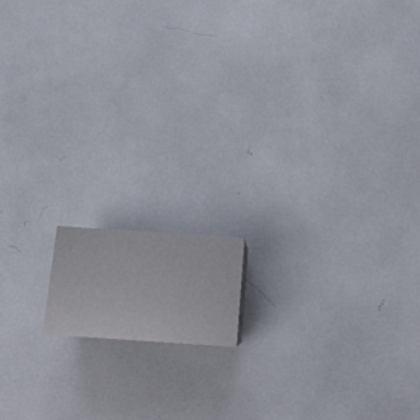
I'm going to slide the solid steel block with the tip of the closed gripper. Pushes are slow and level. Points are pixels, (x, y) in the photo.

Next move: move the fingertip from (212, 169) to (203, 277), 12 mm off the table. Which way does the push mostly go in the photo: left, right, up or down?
down

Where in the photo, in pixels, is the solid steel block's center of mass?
(155, 287)

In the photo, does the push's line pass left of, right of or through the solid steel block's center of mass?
Right of it

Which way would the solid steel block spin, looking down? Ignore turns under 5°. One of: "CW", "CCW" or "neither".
CW
